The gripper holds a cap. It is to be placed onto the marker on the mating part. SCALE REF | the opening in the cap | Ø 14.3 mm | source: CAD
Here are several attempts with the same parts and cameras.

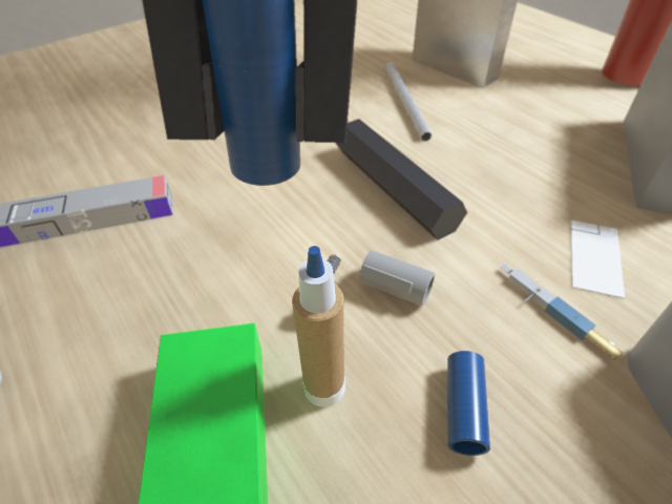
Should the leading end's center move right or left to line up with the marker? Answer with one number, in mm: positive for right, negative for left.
+11
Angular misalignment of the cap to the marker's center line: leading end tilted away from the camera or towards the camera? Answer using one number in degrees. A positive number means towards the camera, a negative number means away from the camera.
+2
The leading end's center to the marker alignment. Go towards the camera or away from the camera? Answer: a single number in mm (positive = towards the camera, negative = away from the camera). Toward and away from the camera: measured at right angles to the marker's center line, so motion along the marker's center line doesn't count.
-11
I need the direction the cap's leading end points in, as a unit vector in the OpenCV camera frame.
[-0.02, 0.72, 0.70]

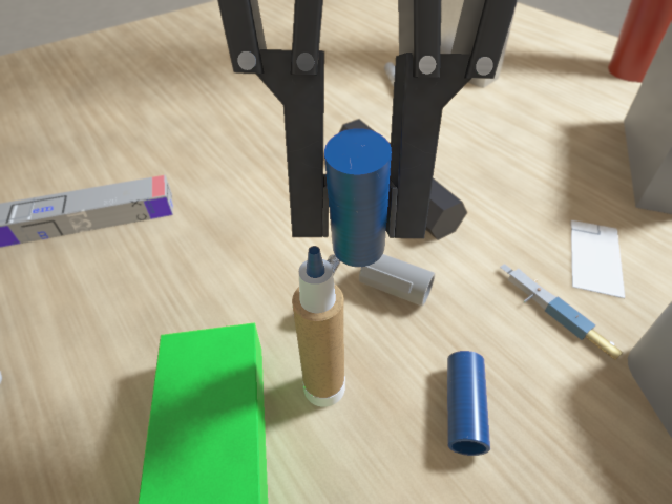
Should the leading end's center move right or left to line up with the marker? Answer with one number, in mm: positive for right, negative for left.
-15
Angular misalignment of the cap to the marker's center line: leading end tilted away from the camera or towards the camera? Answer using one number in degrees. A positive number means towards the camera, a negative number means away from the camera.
-7
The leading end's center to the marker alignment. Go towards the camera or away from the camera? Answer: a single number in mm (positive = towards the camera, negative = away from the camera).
0
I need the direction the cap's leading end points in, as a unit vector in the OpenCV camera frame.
[0.05, 0.59, 0.81]

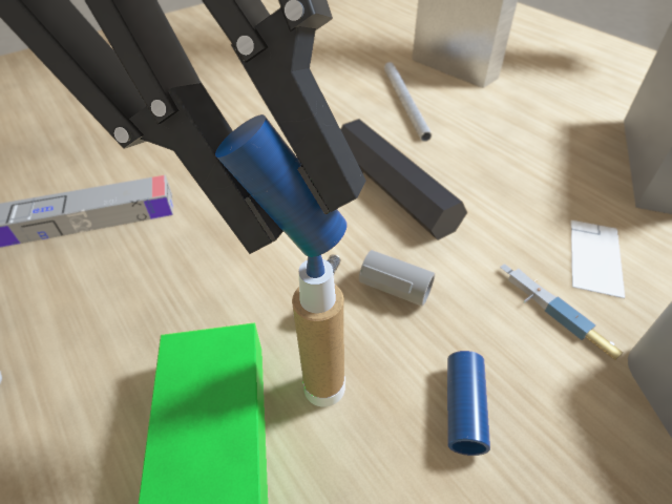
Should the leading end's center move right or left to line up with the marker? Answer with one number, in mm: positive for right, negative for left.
-4
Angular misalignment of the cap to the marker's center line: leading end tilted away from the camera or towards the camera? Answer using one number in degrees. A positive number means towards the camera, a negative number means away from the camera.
+9
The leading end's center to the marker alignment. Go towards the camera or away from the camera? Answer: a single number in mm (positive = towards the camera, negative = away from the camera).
-1
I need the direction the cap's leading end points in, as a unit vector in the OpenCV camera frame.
[0.54, 0.65, 0.54]

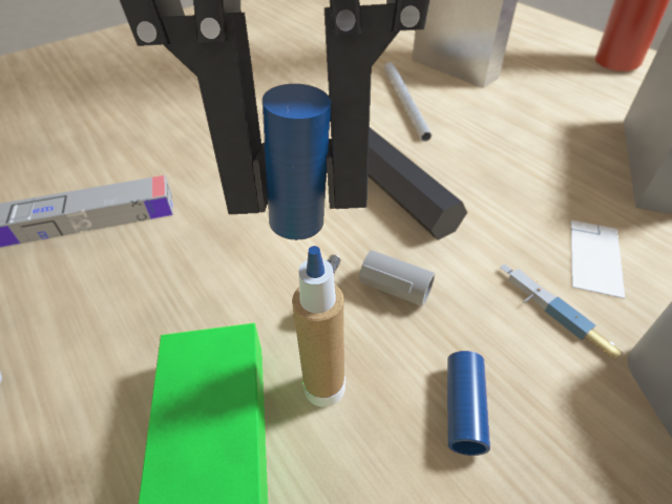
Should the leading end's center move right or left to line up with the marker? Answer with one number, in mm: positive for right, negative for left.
+5
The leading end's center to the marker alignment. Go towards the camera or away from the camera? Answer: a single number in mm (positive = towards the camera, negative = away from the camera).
+2
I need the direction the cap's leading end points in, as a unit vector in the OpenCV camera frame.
[-0.06, 0.69, 0.72]

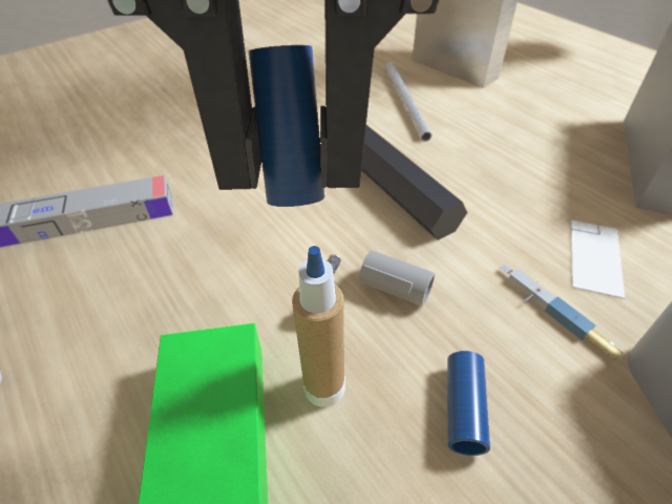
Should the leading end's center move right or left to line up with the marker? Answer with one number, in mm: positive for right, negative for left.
+4
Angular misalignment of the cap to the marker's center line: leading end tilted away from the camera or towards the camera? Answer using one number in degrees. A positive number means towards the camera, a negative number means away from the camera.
+29
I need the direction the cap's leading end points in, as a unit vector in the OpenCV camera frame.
[0.07, 0.95, 0.31]

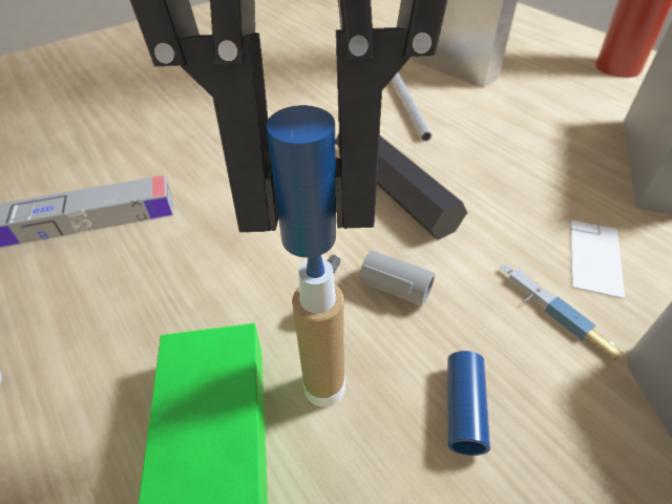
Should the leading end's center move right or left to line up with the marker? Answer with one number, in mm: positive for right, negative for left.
+1
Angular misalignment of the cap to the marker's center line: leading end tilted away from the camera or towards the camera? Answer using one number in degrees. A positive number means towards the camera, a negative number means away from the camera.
-1
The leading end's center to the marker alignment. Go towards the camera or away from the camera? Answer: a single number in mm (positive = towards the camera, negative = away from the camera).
-2
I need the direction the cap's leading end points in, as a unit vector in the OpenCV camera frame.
[0.00, 0.68, 0.74]

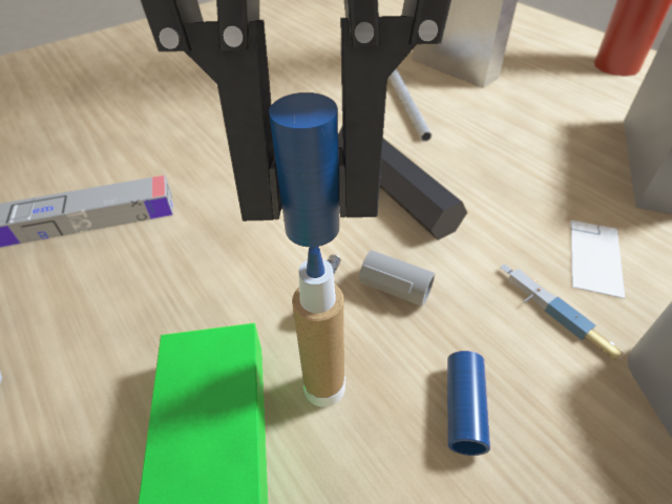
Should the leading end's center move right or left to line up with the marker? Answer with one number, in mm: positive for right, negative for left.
0
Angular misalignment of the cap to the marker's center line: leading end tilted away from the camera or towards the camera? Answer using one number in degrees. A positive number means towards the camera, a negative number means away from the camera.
0
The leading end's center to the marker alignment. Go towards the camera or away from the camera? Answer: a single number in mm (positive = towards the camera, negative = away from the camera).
0
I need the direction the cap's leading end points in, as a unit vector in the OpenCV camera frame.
[0.02, 0.69, 0.73]

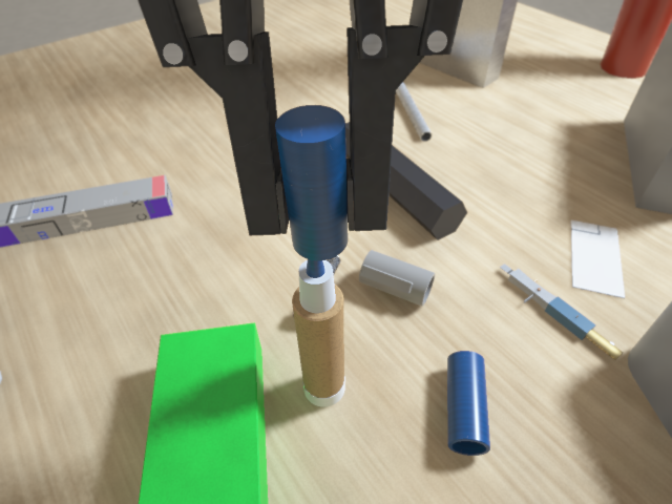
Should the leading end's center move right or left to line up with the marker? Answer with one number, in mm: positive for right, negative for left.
-2
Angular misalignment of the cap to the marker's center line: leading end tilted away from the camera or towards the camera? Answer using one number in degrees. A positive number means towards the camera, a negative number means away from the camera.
0
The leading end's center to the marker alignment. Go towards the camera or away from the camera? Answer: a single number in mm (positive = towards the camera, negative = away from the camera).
-5
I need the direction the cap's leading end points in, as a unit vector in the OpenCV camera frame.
[0.03, 0.69, 0.73]
